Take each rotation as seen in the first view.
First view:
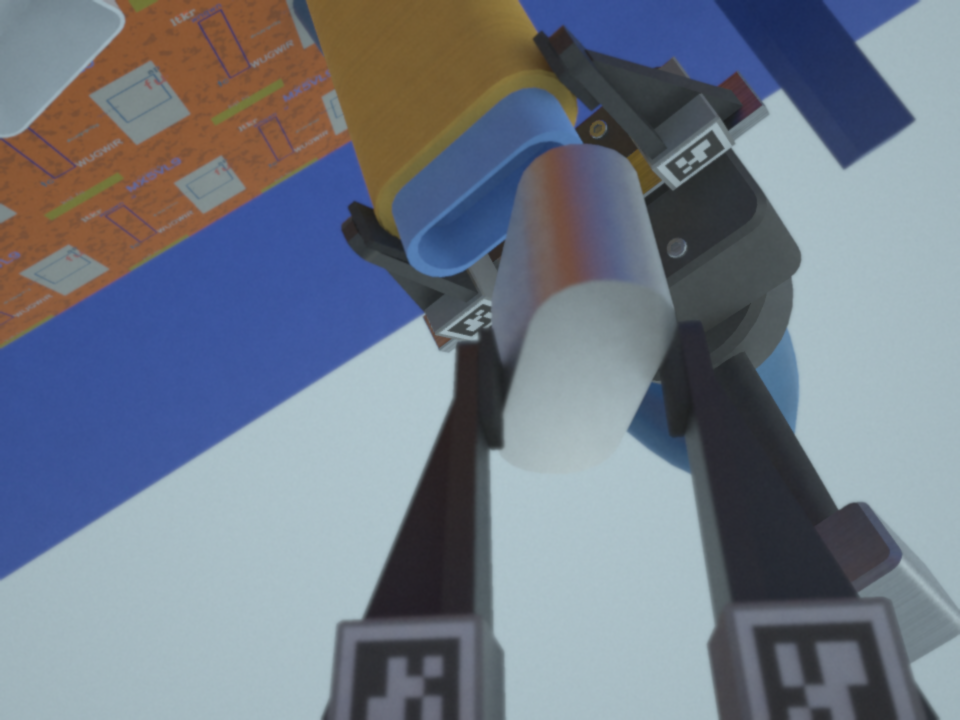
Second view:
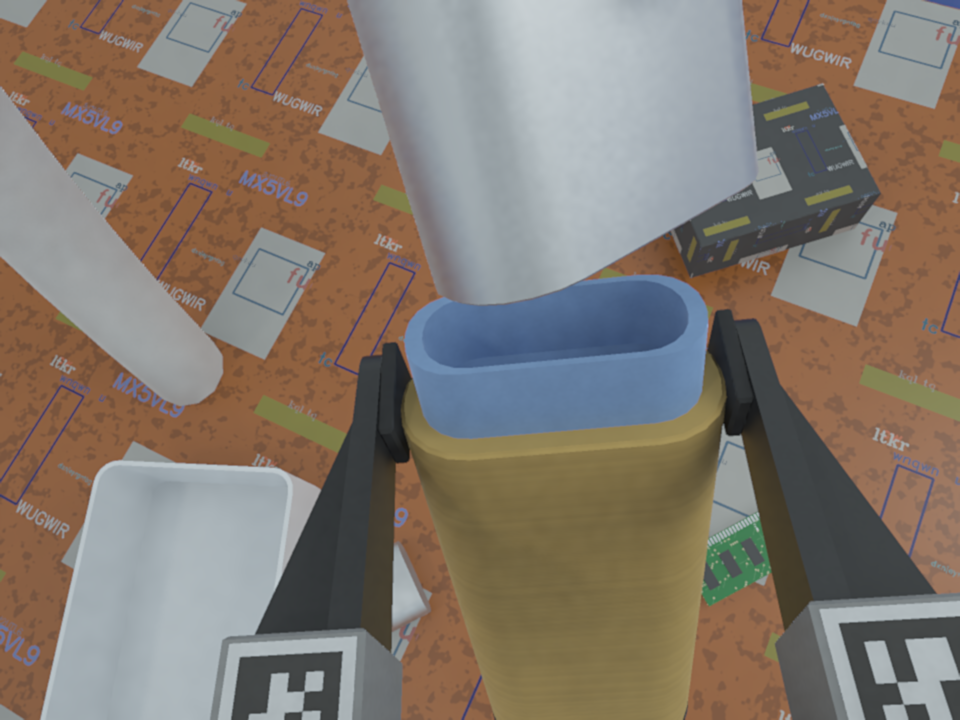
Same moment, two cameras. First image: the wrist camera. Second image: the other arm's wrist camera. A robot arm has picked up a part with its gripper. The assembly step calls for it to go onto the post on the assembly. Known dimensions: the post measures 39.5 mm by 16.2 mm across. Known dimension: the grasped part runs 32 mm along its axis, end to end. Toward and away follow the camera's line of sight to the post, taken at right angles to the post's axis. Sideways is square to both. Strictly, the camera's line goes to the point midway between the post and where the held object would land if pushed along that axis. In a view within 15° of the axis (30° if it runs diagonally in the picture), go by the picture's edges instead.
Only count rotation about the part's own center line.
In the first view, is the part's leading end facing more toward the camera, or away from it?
Away

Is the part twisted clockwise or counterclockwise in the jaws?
Clockwise
